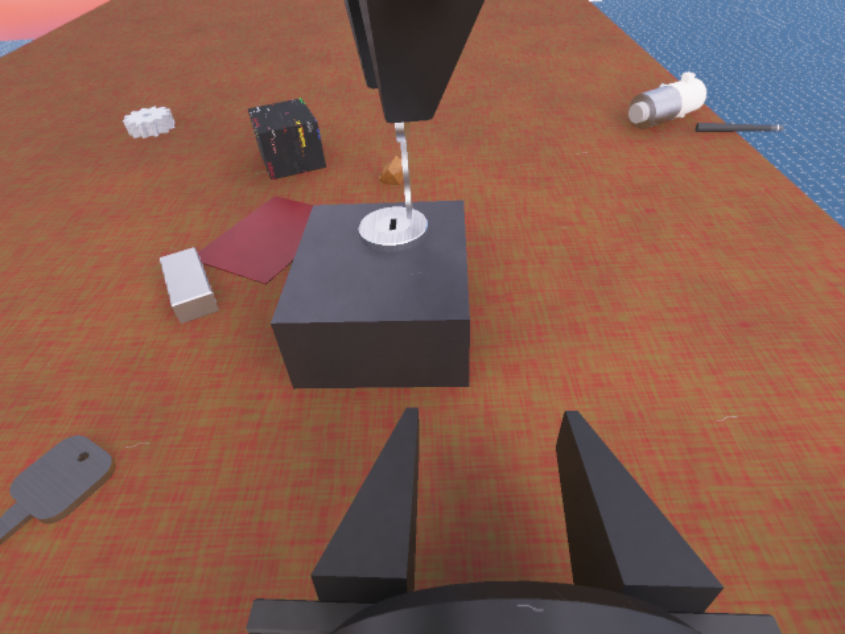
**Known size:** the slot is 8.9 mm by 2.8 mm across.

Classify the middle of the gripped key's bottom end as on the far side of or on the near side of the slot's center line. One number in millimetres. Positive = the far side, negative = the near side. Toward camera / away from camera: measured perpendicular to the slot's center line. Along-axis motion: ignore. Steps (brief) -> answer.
Leading end at (410, 218), slot at (393, 224)
Gap along the axis ≈ 3.2 mm
Pushed straight in, it lands at (410, 224)
Its miss has a component of 2.2 px to the near side
Scale that way ≈ 1.29 px/mm
Offset = 2.2 / 1.29 = 1.7 mm
Answer: -1.7
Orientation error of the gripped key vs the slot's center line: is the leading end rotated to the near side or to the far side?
Near side
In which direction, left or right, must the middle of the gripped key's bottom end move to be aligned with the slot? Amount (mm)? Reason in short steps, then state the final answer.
Leading end at (410, 218), slot at (393, 224)
Gap along the axis ≈ 3.2 mm
Pushed straight in, it lands at (410, 224)
Its miss has a component of 17.3 px right
Scale that way ≈ 2.39 px/mm
Offset = 17.3 / 2.39 = 7.2 mm
Answer: Left, 7.2 mm
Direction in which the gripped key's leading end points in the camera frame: [0.06, 0.89, 0.45]
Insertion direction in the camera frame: [0.06, 0.74, 0.67]
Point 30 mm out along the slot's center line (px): (385, 156)
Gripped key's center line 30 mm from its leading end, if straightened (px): (404, 148)
